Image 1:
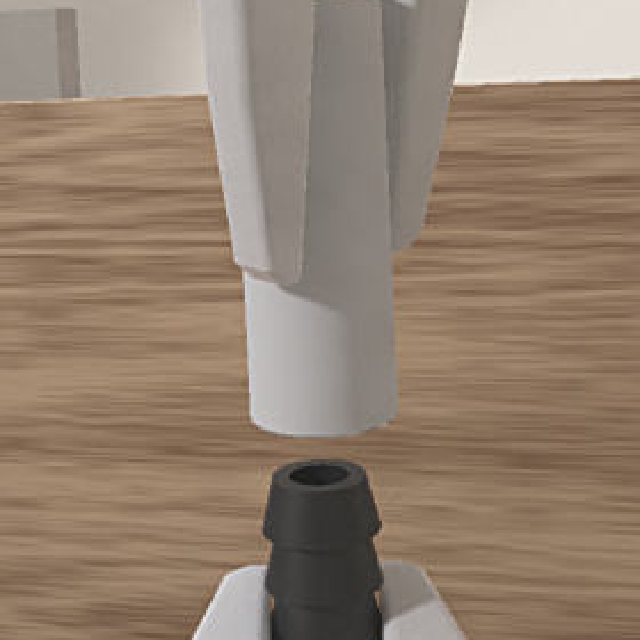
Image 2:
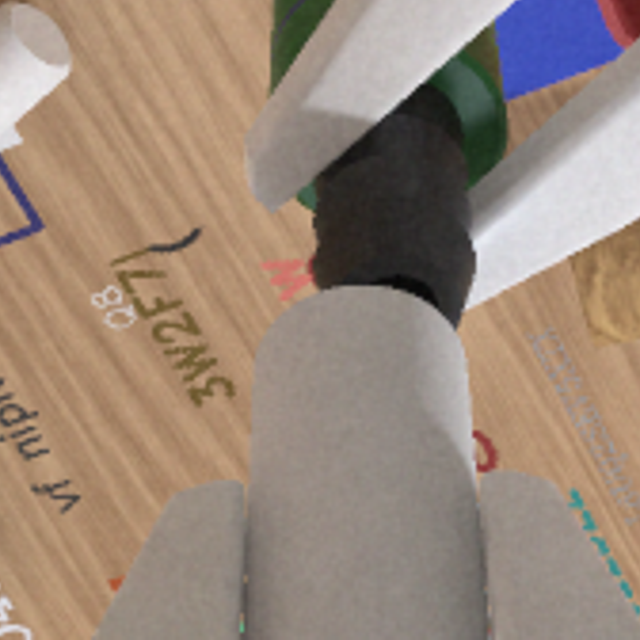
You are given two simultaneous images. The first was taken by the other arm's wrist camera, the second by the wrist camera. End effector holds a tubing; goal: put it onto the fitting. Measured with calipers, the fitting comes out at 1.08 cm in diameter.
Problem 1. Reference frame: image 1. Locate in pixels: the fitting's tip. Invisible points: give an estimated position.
[319, 474]
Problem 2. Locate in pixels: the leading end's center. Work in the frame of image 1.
[324, 415]
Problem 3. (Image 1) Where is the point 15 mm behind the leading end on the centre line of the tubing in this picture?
[317, 253]
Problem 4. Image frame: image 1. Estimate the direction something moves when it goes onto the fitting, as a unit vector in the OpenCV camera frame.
[0.05, 0.99, 0.09]
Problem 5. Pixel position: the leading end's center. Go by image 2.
[359, 370]
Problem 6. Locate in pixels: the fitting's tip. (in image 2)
[396, 309]
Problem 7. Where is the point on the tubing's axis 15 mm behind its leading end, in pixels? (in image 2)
[364, 537]
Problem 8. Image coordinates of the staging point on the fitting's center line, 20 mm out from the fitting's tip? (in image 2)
[407, 525]
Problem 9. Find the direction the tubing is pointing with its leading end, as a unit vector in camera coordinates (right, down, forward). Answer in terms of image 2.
[-0.04, -0.39, 0.92]
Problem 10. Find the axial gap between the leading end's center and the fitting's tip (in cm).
0.46
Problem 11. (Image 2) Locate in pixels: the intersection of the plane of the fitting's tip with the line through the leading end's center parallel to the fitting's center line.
[358, 324]
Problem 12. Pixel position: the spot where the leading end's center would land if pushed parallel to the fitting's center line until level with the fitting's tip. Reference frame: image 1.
[326, 464]
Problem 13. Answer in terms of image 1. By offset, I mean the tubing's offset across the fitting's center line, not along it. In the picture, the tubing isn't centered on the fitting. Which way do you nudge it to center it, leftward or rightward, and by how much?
Leftward, 0.8 mm
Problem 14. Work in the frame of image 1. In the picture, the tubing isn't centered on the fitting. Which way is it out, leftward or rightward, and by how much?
Rightward, 0.8 mm
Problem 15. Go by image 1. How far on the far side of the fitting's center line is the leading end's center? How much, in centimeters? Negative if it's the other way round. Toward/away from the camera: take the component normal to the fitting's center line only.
0.26
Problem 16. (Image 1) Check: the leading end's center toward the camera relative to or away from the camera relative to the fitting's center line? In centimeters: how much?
0.26 cm away
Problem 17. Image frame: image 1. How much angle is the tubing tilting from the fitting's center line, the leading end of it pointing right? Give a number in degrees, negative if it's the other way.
0.0
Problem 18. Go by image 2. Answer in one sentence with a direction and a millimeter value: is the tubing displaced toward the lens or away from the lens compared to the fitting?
It is displaced 1.0 mm away from the lens.
